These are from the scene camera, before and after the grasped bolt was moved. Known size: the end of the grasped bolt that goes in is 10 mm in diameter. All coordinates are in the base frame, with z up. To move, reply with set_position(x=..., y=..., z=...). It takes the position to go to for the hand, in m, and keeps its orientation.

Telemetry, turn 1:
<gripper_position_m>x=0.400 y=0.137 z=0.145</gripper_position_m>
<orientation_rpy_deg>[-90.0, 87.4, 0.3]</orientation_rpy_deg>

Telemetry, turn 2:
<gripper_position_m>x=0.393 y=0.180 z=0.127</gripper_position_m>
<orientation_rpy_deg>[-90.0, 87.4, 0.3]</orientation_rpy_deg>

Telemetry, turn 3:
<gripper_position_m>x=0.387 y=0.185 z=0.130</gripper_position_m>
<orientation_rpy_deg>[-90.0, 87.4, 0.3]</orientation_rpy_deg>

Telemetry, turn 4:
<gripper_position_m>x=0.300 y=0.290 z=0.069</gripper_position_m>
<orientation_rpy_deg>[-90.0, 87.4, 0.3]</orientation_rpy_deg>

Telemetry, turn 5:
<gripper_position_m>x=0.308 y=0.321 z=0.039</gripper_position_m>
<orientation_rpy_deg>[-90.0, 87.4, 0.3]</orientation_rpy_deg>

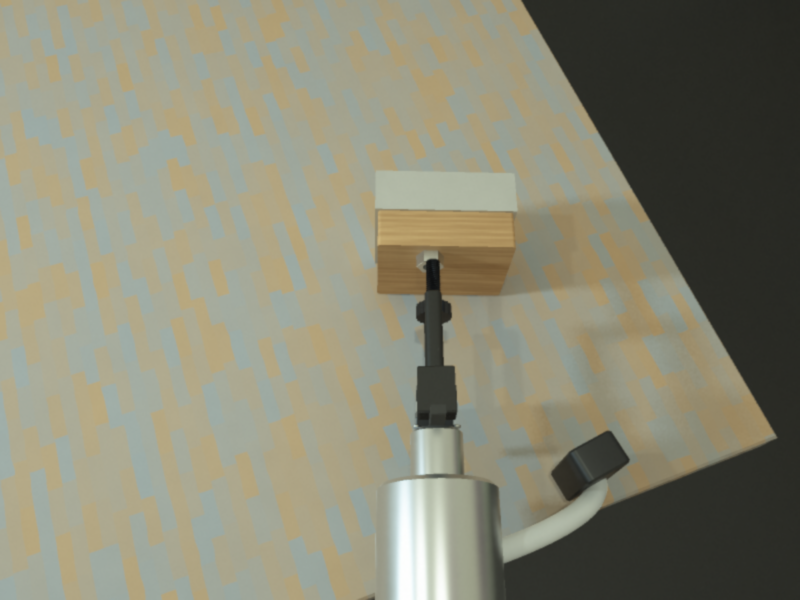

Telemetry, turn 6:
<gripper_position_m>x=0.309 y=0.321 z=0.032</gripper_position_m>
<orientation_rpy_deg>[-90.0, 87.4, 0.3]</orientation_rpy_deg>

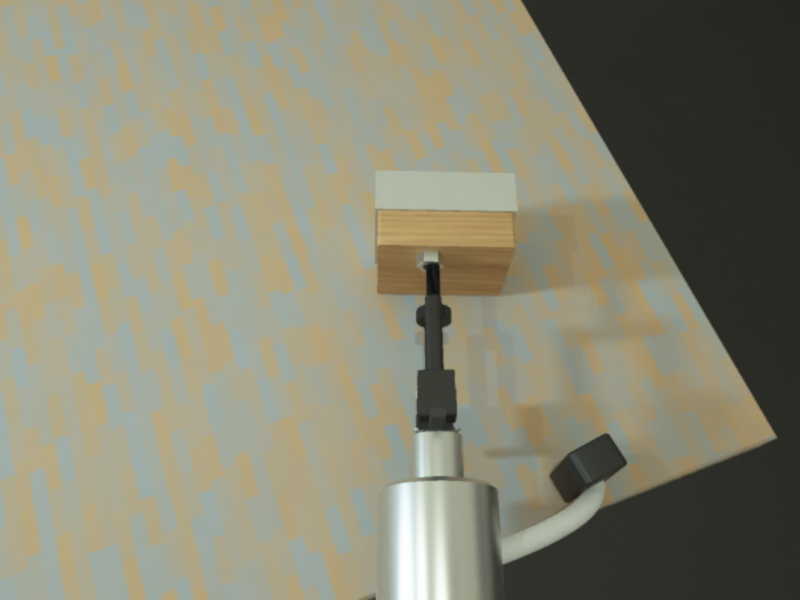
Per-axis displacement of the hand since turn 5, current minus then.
x=0.001 y=0.000 z=-0.007
